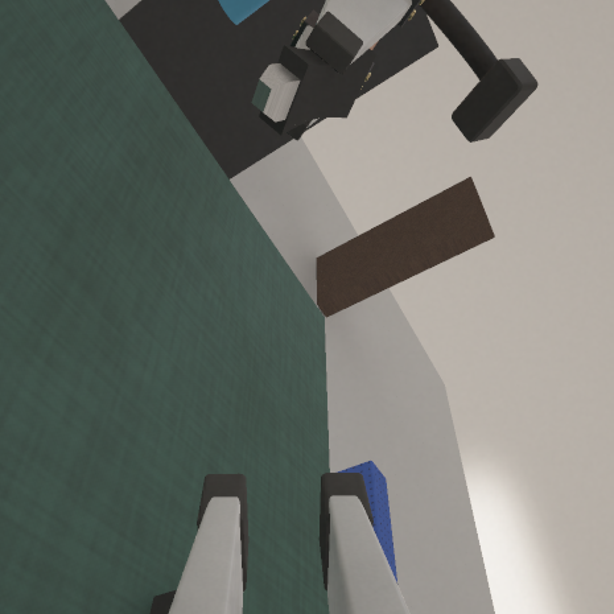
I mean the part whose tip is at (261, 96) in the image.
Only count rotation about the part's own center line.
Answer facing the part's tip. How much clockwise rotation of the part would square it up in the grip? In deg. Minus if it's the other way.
12.2
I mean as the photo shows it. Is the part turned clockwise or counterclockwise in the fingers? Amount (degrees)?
Counterclockwise, 12.2°
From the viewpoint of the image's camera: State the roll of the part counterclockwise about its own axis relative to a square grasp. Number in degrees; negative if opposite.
12.2
